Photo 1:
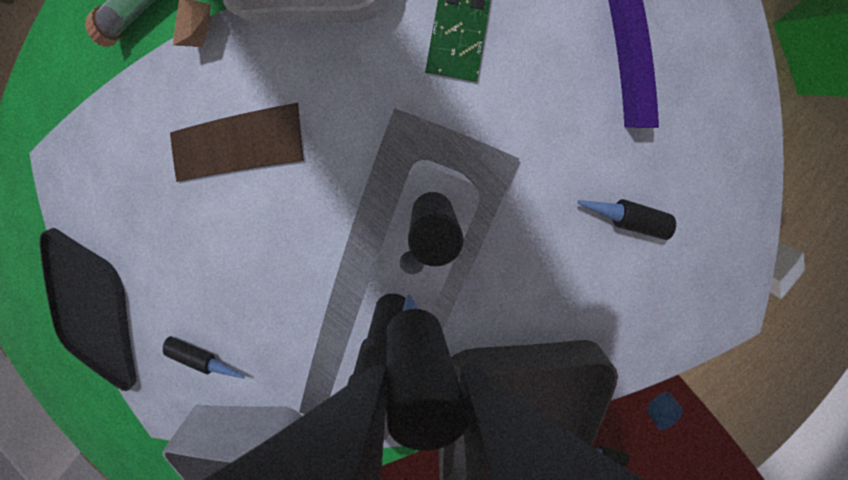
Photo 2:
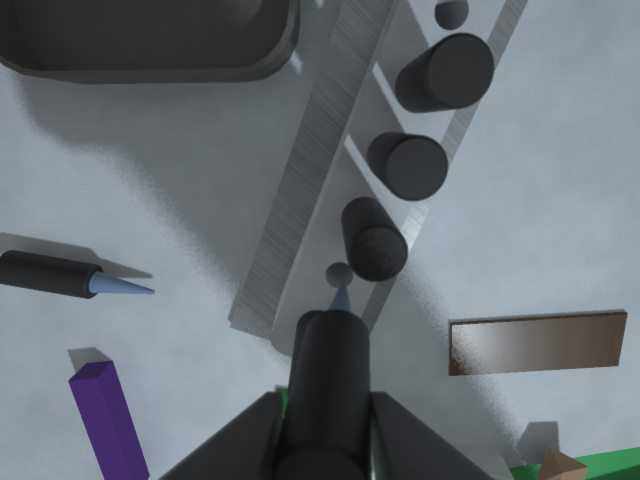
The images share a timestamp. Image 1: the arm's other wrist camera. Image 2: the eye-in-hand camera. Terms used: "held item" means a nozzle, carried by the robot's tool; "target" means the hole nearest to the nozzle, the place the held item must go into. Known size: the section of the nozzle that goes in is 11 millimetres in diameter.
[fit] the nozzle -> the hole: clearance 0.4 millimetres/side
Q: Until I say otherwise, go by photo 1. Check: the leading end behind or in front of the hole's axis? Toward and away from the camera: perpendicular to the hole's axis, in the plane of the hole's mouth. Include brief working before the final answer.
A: Photo 1: leading end at [409, 297], hole at [411, 262]
Photo 2: leading end at [343, 285], hole at [339, 275]
Let g be the gap along the axis, d the offset away from photo 1's camera, and s the offset to the right in photo 1
s ≈ 0.1 mm
In photo 1 it looks 14.0 mm out along the axis: 0.36 g + 0.93 d = 14.0
In photo 2 it looks 3.6 mm out along the axis: 0.37 g - 0.91 d - 0.17 s = 3.6
Solving: g = 24.0 mm, d = 5.8 mm
Final answer: Behind

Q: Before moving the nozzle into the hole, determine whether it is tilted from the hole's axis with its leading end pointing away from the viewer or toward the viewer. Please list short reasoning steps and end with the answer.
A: If it were straight, the nozzle would be seen about 27° from end-on
It's seen about 23° from end-on
Its tail end leans 27 - 23 = 4° toward the viewer, so its leading end points away from the viewer
Final answer: Away

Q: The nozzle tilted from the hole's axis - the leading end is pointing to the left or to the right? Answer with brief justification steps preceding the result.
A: Leading end at [409, 297]
50 mm back along its center line: [419, 366]
If it were straight, that would be at [402, 376]
The difference has a component of 16.0 px to the right
At about 3.63 px/mm, that's 16.0 / 3.63 = 4.4 mm
Its tail end leans asin(4.4 / 50) = 5° that way, so its leading end points to the left
Final answer: Left
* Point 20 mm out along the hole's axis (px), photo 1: [410, 280]
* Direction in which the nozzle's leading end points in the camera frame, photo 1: [-0.10, -0.23, 0.97]
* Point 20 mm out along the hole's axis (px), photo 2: [341, 295]
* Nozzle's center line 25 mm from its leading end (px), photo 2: [338, 324]
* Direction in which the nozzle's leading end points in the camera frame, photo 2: [0.10, -0.36, 0.93]
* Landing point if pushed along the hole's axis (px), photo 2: [340, 262]
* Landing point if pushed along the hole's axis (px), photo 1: [411, 274]

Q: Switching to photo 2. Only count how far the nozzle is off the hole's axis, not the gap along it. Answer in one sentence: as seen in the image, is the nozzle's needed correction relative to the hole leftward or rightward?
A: Its needed correction is leftward.

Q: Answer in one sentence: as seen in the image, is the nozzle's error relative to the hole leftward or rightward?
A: Its error is rightward.

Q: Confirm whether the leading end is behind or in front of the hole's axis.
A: In front

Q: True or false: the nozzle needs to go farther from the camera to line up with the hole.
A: True
